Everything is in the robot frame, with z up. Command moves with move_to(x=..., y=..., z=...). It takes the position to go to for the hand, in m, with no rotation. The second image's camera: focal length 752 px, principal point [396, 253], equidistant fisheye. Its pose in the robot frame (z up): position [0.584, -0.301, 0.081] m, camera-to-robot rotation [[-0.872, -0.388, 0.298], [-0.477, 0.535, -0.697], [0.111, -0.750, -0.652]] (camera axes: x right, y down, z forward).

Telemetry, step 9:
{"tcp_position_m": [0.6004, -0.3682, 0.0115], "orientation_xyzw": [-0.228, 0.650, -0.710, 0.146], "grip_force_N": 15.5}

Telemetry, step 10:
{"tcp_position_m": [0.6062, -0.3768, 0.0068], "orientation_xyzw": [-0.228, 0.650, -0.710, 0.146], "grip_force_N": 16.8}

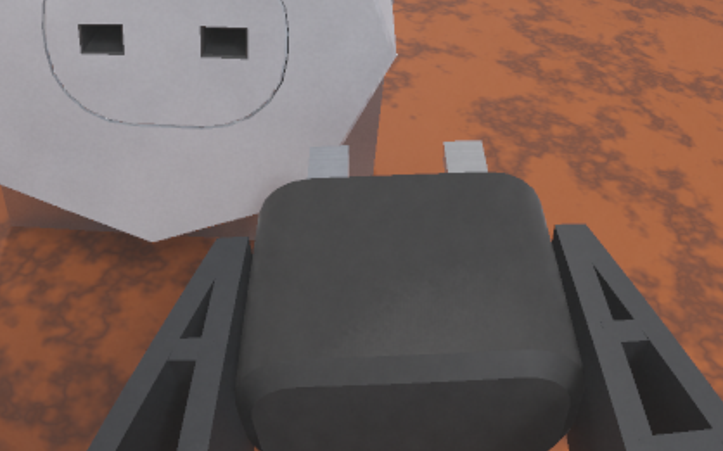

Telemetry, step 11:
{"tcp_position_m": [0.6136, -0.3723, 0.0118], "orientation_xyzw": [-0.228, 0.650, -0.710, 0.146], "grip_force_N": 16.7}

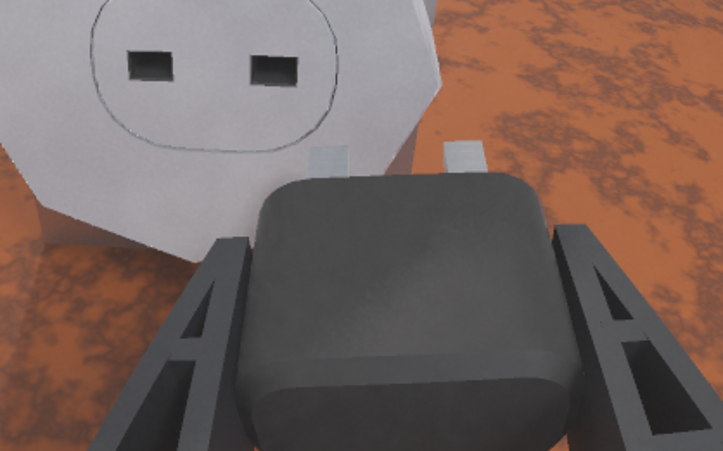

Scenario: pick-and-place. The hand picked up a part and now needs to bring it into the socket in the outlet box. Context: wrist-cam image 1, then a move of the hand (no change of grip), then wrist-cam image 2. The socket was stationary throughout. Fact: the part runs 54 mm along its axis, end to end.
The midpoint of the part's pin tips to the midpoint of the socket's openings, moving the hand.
move_to(x=0.6476, y=-0.3656, z=0.0191)
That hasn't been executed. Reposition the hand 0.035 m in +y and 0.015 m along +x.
move_to(x=0.6286, y=-0.3373, z=0.0118)
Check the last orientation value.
[-0.228, 0.650, -0.710, 0.146]
